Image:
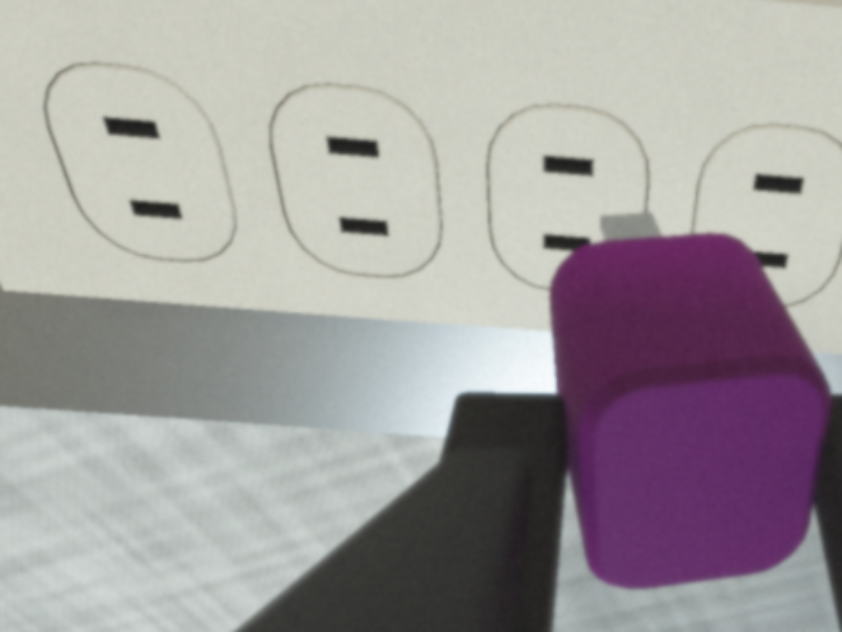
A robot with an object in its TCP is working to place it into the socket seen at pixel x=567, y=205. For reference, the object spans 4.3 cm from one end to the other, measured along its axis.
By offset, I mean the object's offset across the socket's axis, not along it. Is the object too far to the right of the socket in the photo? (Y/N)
Y
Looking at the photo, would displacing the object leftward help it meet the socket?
Yes
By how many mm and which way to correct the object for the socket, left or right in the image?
8.8 mm left
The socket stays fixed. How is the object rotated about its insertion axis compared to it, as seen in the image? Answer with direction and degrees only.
counterclockwise 4 degrees
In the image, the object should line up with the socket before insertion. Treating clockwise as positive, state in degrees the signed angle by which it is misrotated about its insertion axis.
-4°
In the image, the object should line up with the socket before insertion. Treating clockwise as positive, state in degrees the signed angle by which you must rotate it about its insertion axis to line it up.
+4°
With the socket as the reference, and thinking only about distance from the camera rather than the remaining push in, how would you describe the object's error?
Closer to the camera than the target
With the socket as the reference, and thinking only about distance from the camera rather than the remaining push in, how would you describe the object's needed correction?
Further from the camera
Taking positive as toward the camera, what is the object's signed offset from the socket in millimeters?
+8.9 mm
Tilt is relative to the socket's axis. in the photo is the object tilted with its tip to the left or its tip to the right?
left
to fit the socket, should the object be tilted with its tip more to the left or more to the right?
right
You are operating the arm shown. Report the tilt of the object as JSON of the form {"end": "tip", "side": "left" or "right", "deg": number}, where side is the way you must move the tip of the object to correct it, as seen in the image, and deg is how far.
{"end": "tip", "side": "right", "deg": 11}
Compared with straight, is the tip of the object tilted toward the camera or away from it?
The tip is tilted 3° away from the camera.
